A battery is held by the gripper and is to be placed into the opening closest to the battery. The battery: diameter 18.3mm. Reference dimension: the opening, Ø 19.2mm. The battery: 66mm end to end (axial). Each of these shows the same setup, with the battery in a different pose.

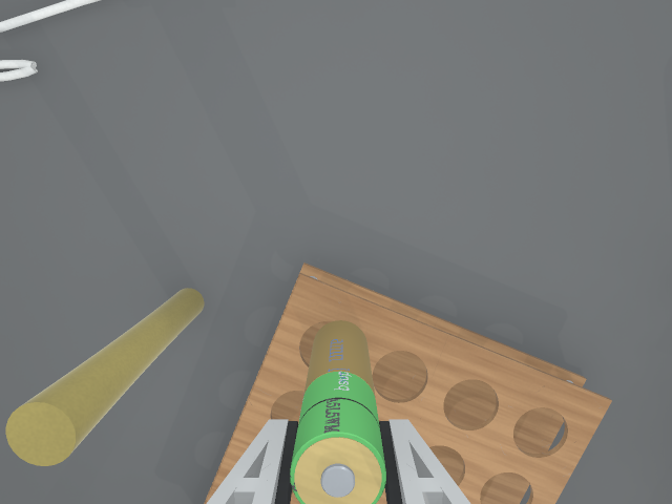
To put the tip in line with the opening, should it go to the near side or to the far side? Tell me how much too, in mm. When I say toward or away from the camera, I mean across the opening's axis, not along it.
far side, 2 mm
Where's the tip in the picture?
(340, 346)
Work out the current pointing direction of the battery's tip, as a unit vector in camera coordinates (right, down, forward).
[0.01, -0.14, 0.99]
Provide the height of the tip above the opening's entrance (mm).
2 mm

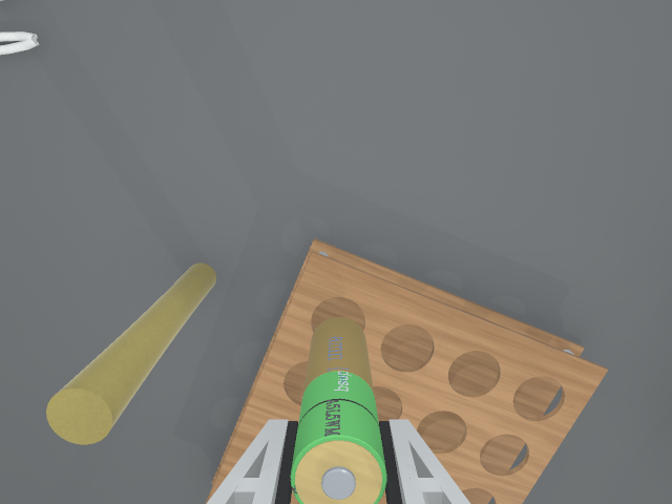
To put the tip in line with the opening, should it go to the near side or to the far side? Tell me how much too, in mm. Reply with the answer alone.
near side, 3 mm
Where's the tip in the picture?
(338, 342)
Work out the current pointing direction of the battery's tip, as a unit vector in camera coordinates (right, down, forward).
[0.00, -0.17, 0.99]
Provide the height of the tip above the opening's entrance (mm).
9 mm

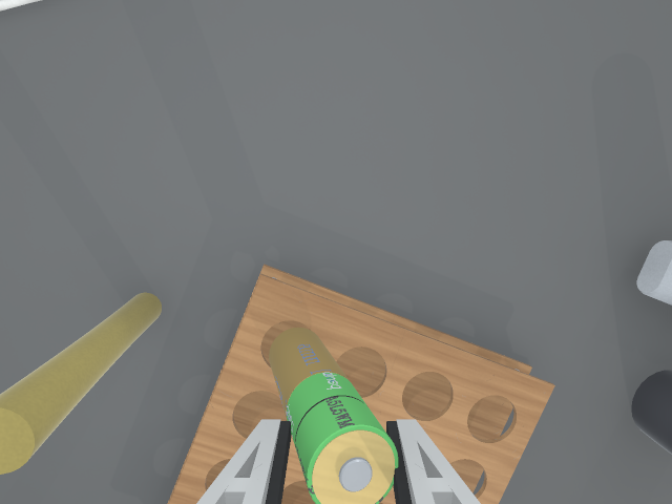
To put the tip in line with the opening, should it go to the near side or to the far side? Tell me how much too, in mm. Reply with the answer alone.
0 mm
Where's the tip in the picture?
(296, 353)
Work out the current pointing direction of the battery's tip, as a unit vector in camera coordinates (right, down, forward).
[-0.26, -0.09, 0.96]
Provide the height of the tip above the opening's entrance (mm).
6 mm

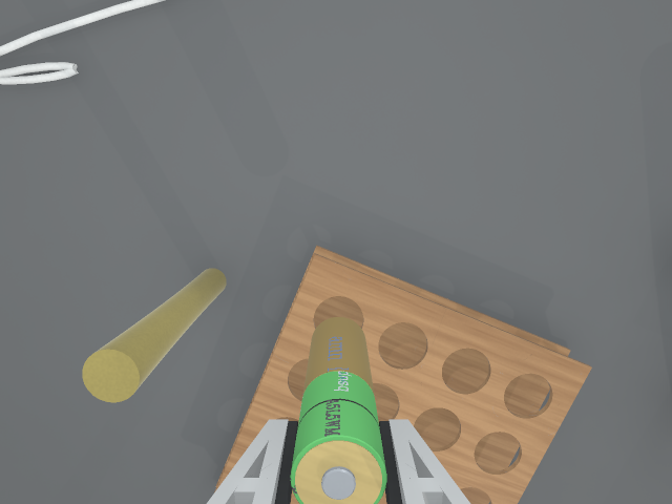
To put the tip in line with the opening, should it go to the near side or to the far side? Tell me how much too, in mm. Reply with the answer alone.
0 mm
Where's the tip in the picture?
(338, 342)
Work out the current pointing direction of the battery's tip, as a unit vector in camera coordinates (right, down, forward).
[0.00, -0.17, 0.99]
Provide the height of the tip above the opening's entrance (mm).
21 mm
